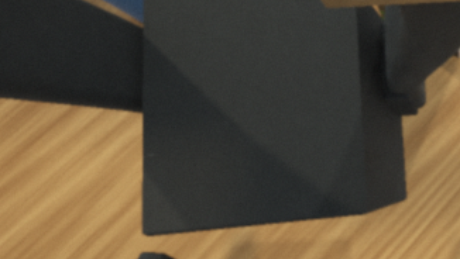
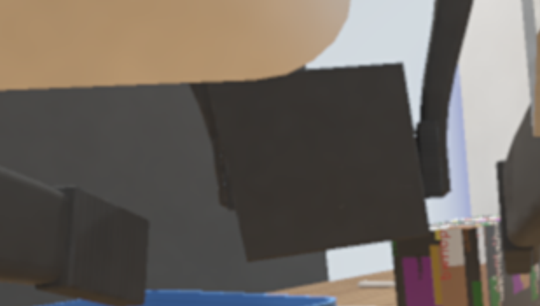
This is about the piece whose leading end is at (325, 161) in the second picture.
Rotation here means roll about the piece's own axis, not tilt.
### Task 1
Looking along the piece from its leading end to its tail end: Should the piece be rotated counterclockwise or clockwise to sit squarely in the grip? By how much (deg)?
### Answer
Clockwise, 4°

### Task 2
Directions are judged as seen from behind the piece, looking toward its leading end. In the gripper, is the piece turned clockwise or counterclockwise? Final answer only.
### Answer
Clockwise

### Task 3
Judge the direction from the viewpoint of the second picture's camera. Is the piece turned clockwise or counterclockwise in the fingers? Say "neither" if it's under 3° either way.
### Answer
Counterclockwise

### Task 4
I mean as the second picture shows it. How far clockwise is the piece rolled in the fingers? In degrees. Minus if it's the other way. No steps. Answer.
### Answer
-4
